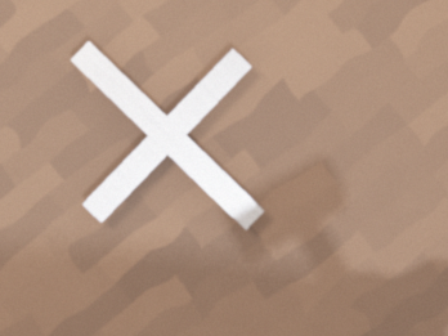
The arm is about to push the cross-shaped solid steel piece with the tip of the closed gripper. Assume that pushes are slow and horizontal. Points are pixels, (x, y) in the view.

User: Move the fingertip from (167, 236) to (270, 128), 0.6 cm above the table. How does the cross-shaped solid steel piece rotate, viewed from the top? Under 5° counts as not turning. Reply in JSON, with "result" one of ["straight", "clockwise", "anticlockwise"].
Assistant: {"result": "anticlockwise"}
